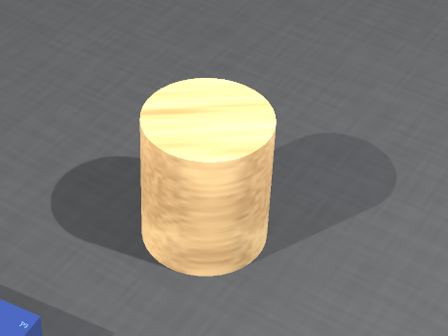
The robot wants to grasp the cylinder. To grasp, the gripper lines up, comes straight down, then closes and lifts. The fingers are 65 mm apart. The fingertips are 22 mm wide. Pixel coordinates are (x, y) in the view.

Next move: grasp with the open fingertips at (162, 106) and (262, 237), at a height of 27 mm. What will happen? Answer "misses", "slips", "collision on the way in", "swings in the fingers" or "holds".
holds
